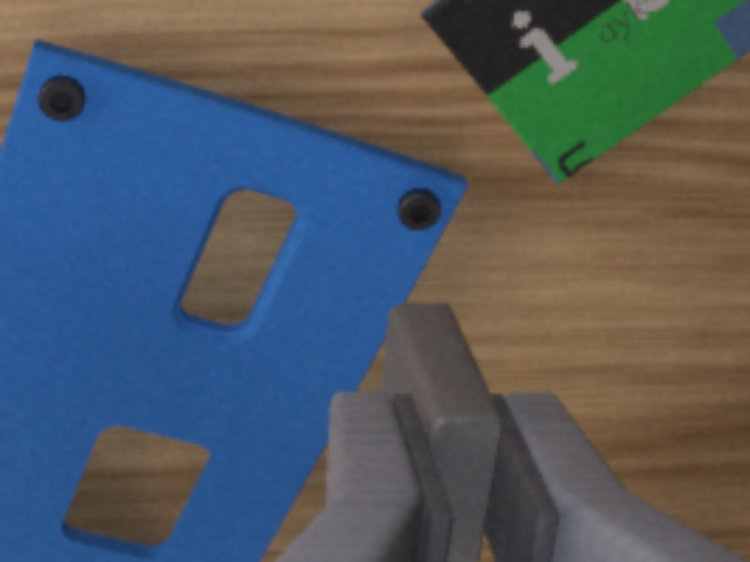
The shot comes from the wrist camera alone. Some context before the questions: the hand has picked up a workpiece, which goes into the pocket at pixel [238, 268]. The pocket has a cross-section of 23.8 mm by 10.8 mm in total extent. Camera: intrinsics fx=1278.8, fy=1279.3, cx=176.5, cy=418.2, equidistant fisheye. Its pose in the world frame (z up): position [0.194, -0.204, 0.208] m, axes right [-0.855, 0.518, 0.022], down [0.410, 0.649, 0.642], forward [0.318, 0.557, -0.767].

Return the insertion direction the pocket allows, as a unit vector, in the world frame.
[0.00, 0.00, -1.00]
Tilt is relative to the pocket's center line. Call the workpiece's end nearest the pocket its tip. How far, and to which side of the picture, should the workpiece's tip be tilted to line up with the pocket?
3.2° to the right
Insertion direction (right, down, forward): [-0.02, -0.64, 0.77]
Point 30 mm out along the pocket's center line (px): x=252, y=401
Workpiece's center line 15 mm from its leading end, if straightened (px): x=435, y=467
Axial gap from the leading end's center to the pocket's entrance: 39.8 mm
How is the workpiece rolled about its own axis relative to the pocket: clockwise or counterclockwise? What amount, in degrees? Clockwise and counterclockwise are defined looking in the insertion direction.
19.5 degrees counterclockwise
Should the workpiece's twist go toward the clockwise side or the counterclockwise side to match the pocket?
clockwise
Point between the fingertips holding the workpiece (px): x=442, y=446
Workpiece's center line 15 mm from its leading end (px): x=441, y=458
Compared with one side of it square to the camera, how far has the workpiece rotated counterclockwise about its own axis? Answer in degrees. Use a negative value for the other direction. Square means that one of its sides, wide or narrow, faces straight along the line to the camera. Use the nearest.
-23.0
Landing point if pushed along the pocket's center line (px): x=363, y=201
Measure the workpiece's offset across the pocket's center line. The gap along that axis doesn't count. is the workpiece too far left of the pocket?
no
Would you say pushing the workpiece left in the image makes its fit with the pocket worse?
No
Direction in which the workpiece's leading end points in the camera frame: [-0.06, -0.58, 0.82]
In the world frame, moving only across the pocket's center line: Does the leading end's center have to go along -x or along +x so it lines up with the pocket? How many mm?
20.4 mm +x
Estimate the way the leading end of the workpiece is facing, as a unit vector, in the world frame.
[0.08, 0.05, -1.00]
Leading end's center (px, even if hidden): x=412, y=378
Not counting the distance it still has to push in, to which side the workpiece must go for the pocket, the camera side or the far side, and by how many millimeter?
To the far side, 7.0 mm.
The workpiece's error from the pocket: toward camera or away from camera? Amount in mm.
Toward camera, 7.0 mm.
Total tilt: 5.2 degrees
